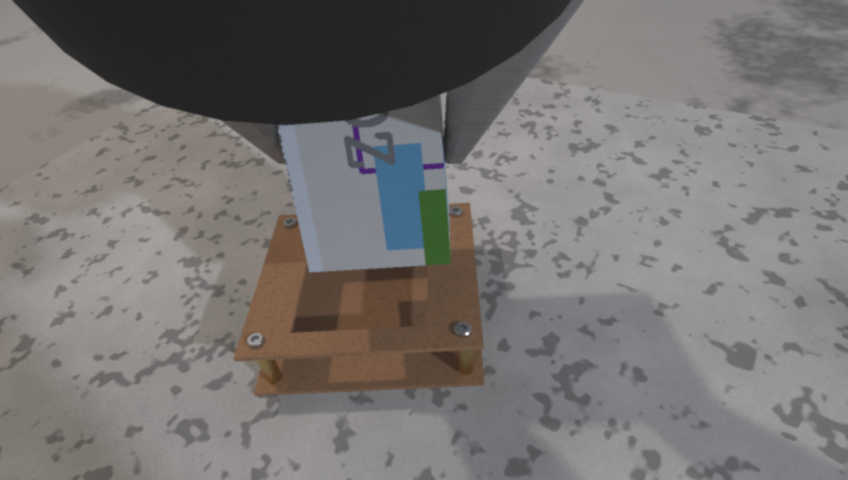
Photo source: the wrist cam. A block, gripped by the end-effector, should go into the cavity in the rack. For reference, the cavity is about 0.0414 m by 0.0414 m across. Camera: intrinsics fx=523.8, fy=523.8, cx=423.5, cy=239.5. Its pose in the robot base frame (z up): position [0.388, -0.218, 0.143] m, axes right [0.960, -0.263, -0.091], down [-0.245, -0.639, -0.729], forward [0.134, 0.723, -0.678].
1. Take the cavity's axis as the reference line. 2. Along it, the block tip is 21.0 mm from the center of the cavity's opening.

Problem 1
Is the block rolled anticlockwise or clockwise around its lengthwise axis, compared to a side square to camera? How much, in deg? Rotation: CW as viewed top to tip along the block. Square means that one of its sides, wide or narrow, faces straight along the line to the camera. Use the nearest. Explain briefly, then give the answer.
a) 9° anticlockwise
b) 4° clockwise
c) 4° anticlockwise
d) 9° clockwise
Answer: Across its tip, its midline runs from [323, 239] to [449, 231]
Square to the camera, that would run from [322, 243] to [448, 226]
So it's rolled about 9° clockwise
So: d
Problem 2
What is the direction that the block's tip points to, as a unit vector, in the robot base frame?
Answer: [-0.07, -0.25, -0.97]
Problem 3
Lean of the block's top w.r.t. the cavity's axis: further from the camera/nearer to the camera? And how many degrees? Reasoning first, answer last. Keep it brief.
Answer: If it were straight, the block would be seen about 48° from end-on
It's seen about 63° from end-on
Its top leans 63 - 48 = 15° further from the camera, so its tip points nearer to the camera
So: Further, 15°
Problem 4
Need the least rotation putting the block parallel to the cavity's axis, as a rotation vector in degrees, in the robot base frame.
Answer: [14, -4, 0]
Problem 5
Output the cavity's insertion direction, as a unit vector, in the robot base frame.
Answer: [0.00, 0.00, -1.00]
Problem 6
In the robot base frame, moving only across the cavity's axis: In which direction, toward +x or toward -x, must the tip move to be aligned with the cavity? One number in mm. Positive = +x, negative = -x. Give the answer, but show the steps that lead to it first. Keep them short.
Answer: Move to the right ≈ -9.3 mm, along [1.00, -0.05, 0.00]
Move further from the camera ≈ 5.4 mm, along [0.05, 1.00, 0.00]
x: -9.3 × 1.0 + 5.4 × 0.05 = -9.0 mm
So: -9.0
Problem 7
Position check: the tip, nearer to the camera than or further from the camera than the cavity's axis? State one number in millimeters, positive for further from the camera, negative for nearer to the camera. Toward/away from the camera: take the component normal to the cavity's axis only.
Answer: -5.4
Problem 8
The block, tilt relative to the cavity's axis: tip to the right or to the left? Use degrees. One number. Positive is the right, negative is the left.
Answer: -3
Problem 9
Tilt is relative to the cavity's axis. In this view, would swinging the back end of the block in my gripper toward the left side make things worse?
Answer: No
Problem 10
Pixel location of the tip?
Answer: [386, 235]
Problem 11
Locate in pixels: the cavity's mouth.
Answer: [364, 278]
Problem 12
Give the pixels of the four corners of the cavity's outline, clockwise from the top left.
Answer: [311, 238], [427, 231], [427, 325], [289, 333]
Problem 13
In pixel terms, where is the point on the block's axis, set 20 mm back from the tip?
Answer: [377, 170]
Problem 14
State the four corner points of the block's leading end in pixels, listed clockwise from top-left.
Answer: [334, 212], [448, 204], [450, 263], [309, 272]
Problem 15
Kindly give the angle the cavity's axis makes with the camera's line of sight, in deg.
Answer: 44°
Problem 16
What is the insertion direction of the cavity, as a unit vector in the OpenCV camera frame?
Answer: [0.09, 0.73, 0.68]
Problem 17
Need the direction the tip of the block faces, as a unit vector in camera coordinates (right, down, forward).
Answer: [0.09, 0.88, 0.47]
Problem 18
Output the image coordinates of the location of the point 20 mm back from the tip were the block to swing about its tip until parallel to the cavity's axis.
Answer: [375, 179]
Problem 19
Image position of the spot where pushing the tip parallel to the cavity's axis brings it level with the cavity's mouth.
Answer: [395, 283]
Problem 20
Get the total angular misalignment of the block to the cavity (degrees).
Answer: 15°
